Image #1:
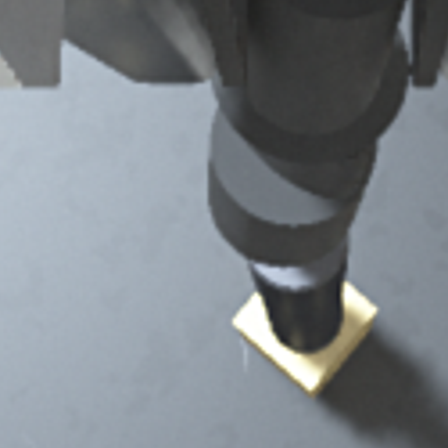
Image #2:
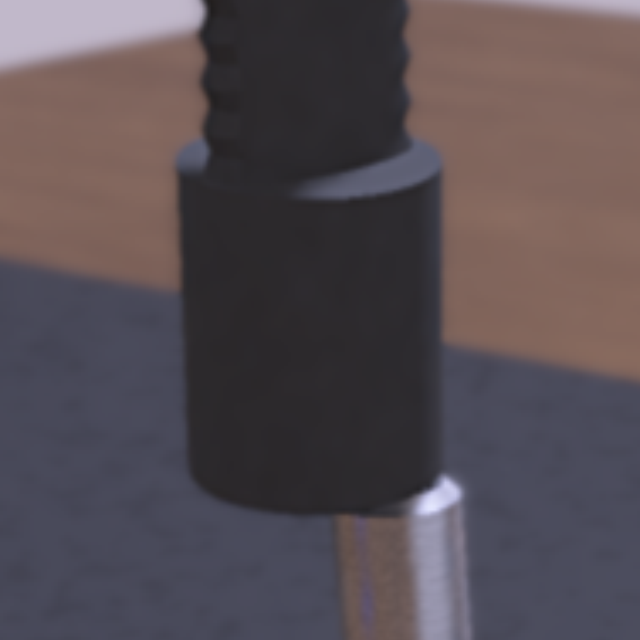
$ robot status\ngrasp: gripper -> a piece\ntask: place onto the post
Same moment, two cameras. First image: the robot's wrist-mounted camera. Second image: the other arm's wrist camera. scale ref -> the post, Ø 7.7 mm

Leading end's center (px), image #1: (283, 193)
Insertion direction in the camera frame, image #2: [0.01, 0.95, 0.31]
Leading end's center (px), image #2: (317, 468)
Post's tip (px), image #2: (393, 483)
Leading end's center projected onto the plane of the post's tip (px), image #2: (318, 482)

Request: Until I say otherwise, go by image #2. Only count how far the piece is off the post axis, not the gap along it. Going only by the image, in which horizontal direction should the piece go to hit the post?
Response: Rightward

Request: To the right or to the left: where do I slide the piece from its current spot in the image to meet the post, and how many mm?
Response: To the right, 4.3 mm
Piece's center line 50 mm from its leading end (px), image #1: (318, 26)

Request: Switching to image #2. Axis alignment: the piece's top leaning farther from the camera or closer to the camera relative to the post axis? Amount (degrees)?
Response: Closer, 5°

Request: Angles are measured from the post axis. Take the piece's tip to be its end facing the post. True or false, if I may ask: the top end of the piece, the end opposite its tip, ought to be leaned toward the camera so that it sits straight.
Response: False
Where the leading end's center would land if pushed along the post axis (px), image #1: (283, 194)
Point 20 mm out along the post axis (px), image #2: (367, 151)

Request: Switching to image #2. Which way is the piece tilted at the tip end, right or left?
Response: Left

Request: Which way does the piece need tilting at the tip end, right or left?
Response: Right
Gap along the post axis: 0.9 mm
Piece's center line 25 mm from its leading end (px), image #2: (307, 57)
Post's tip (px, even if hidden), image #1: (285, 149)

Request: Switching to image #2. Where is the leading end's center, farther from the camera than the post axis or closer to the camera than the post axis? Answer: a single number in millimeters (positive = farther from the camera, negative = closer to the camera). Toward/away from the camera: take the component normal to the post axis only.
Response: 1.2
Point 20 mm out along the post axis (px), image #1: (280, 106)
